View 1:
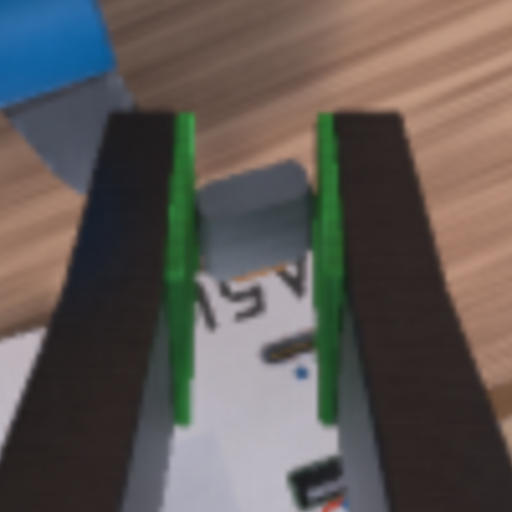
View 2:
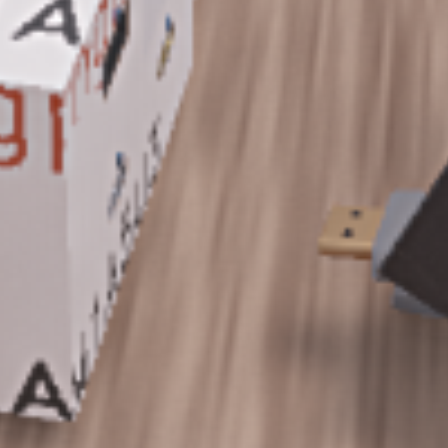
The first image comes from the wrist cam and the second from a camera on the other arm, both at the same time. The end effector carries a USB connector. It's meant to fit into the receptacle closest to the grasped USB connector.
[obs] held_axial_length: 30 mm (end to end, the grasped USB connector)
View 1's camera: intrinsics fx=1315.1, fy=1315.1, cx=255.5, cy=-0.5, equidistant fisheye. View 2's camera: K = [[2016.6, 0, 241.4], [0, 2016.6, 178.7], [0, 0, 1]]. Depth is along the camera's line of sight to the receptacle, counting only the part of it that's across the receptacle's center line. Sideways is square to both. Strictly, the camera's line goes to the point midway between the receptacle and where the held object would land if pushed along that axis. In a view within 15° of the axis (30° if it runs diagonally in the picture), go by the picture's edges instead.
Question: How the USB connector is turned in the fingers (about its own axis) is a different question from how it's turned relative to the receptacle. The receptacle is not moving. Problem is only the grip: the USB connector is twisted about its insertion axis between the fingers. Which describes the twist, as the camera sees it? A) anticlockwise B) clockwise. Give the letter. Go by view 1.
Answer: A

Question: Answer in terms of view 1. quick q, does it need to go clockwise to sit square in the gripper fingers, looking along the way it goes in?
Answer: yes

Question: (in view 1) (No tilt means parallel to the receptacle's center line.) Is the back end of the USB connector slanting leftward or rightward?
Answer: It slants rightward.

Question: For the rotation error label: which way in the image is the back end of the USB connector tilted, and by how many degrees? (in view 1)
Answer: Right, 5°

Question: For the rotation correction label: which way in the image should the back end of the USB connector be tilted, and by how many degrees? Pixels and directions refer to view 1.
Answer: Left, 5°

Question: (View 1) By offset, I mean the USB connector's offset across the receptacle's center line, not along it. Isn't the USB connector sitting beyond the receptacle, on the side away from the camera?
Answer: Yes

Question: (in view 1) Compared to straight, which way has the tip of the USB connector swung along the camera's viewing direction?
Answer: Away from the camera

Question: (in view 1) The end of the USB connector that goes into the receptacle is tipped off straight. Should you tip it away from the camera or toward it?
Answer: toward
